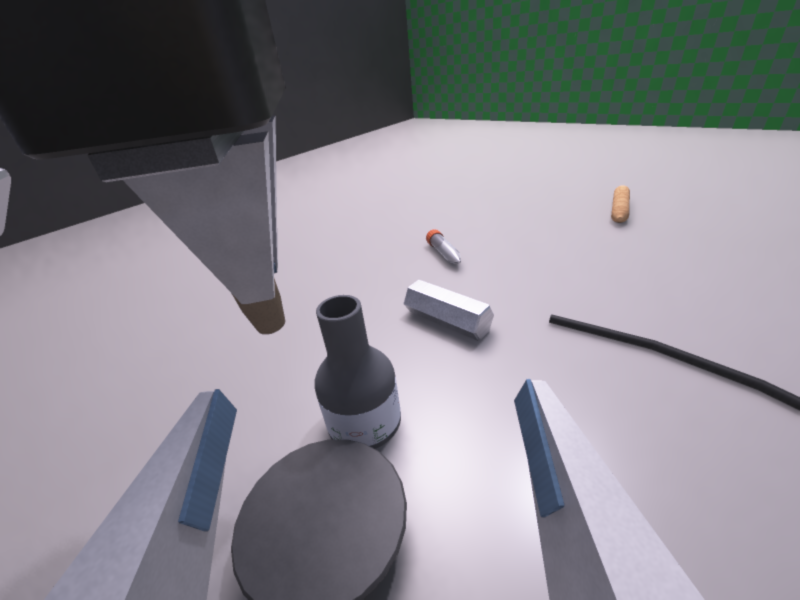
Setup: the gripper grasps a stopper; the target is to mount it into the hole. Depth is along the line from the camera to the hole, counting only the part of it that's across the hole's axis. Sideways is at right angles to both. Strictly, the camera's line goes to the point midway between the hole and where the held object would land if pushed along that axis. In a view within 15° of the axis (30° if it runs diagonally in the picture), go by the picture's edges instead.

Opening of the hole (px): (338, 306)
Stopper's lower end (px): (271, 324)
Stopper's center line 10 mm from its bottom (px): (262, 306)
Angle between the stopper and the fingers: 5°
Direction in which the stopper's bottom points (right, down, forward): [0.12, 0.77, 0.63]
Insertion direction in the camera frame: [0.10, 0.82, 0.56]
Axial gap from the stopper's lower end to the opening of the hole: 3 mm
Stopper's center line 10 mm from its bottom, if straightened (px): (264, 304)
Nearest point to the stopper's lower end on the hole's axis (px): (337, 301)
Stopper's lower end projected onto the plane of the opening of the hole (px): (273, 329)
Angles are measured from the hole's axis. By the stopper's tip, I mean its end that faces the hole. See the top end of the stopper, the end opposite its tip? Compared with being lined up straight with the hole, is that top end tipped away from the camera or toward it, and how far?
Toward the camera, 4 degrees.
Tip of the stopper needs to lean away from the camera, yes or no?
No
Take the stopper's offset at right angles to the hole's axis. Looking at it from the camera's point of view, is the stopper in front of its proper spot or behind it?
front
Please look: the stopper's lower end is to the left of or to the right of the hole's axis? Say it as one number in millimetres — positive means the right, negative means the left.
-29
